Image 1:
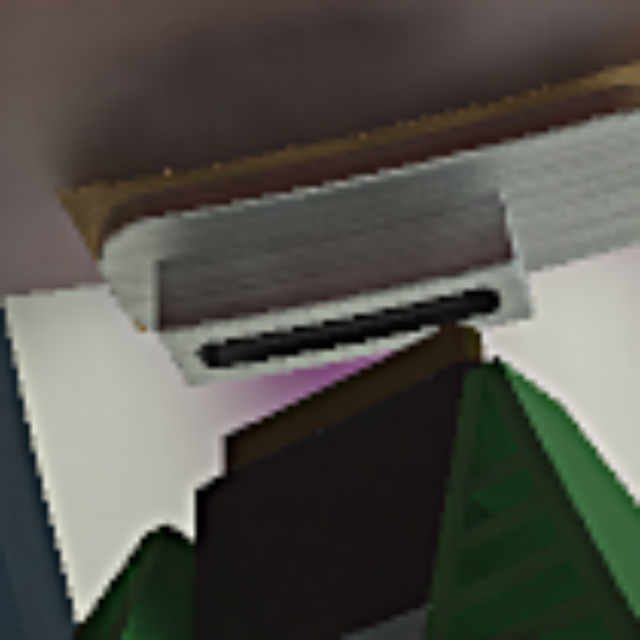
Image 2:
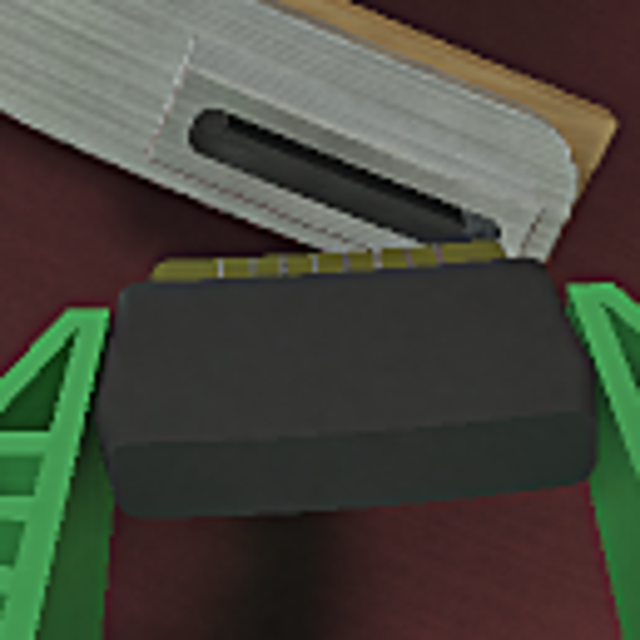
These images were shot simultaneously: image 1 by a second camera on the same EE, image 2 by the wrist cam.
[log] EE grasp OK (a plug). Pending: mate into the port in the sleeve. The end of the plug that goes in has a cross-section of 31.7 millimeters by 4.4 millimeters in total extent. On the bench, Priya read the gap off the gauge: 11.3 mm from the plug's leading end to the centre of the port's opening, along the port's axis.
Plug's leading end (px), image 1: (347, 390)
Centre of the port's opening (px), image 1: (348, 331)
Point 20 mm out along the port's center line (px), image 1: (366, 479)
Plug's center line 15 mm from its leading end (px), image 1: (354, 510)
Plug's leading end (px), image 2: (330, 273)
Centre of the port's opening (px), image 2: (346, 188)
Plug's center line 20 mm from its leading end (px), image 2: (345, 389)
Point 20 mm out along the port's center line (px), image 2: (354, 277)
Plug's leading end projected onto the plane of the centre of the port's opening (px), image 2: (328, 224)
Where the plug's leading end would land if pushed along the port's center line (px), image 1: (337, 308)
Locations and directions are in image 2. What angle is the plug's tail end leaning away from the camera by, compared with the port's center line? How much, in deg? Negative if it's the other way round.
1
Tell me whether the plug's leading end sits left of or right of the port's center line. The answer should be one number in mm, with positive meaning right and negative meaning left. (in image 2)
-2.0
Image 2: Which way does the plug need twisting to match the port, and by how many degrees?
Clockwise, 27°
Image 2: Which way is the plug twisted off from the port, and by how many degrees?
Counterclockwise, 27°
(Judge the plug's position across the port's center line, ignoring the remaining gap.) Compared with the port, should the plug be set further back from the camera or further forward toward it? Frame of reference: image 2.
Further forward
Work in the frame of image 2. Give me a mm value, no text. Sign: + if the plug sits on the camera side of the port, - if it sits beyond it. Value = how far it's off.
-3.7
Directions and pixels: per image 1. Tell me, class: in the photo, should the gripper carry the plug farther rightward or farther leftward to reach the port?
It should carry it farther rightward.
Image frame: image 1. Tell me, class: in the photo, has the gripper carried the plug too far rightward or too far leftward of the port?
It has carried it too far leftward.
